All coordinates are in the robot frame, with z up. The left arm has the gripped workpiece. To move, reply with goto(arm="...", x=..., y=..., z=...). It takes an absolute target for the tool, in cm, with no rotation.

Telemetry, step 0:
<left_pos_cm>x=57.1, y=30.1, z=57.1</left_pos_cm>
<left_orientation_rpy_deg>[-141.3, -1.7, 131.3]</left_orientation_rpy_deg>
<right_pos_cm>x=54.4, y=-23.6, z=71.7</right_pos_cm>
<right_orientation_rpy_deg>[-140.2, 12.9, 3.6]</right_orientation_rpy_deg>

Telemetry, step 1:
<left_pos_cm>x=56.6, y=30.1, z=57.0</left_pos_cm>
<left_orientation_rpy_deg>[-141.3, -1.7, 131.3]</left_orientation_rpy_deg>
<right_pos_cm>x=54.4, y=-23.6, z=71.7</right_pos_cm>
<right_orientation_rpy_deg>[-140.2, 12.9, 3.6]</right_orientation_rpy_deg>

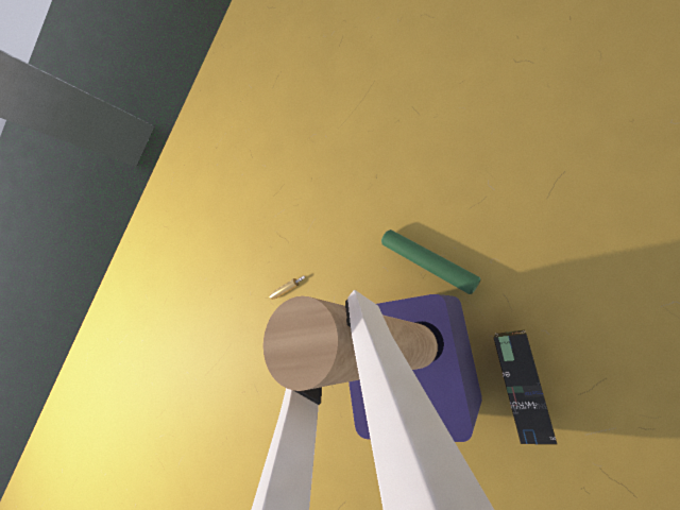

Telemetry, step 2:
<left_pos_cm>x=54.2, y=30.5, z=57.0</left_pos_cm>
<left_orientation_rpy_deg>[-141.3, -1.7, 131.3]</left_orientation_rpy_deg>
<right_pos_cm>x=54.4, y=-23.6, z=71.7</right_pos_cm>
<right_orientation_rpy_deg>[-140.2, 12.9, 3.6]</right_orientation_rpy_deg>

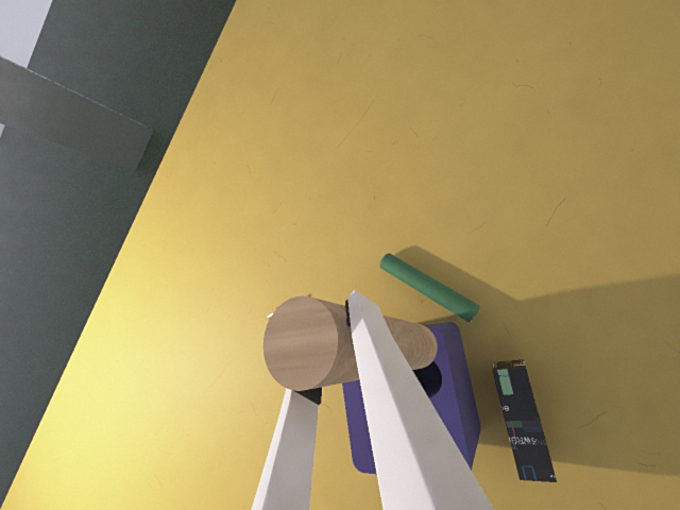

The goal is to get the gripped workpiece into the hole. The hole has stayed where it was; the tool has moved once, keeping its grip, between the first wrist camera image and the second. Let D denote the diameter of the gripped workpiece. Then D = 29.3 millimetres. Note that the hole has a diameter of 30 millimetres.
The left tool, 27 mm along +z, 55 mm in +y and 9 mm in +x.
goto(arm="left", x=55.1, y=36.0, z=59.7)
